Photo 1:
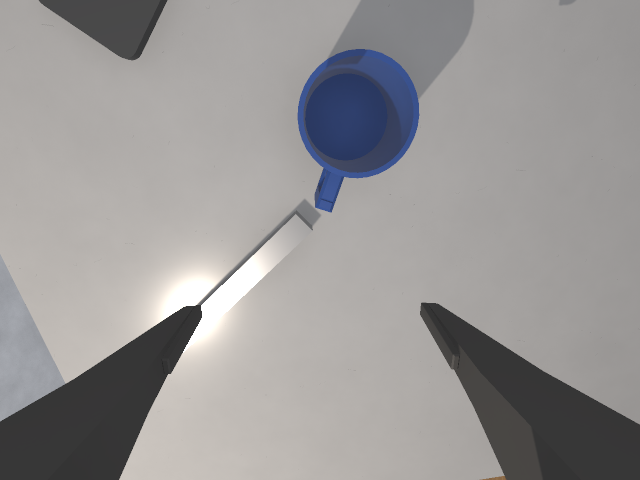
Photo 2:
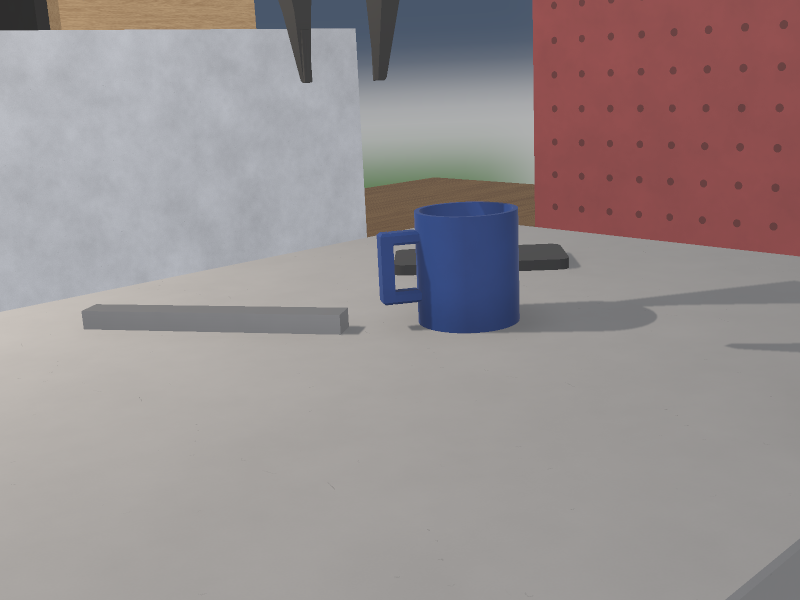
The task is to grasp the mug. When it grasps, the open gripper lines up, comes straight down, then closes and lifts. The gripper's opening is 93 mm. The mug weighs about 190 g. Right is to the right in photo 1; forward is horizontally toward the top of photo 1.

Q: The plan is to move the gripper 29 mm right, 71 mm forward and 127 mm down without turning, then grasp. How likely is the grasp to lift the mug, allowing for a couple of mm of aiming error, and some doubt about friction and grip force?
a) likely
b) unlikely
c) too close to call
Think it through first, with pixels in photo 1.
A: Open fingertips: (285, 129) and (417, 129)
Their height above the table: 47 mm
Way in: clear.
The fingers overlap it by 35 mm from their tips.
Width at the pads: 72 mm
Once gripped, the pads press on it head-on.
Weight: about 190 g
Center of mass: (347, 126), 2 mm horizontally from the middle of where it's gripped
The pads can hold that.
Answer: a

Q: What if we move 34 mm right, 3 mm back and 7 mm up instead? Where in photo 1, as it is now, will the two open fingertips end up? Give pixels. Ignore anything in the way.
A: (280, 325) and (504, 322)

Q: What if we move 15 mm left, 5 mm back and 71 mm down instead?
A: (211, 260) and (361, 259)
